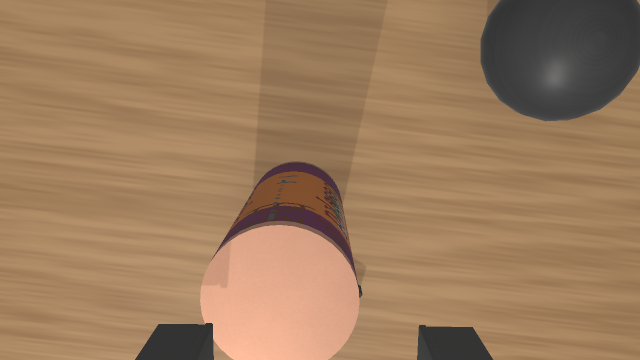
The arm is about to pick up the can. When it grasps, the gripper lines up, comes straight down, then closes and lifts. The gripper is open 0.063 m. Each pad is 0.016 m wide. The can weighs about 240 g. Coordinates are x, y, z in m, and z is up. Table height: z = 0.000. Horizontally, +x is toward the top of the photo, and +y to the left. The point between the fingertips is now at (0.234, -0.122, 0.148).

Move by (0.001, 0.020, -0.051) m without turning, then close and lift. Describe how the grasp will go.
A finger hits the can on the way in.

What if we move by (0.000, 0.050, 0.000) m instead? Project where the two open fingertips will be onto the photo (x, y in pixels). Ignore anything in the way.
(52, 347) and (256, 349)

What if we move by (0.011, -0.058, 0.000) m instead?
(402, 312) and (608, 314)

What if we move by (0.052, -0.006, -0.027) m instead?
(241, 166) and (425, 169)

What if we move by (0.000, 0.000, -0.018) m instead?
(224, 320) and (407, 322)

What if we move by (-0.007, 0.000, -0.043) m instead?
(236, 308) and (396, 310)

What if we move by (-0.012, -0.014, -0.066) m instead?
(277, 295) and (419, 296)

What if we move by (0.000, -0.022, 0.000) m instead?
(285, 346) and (488, 348)
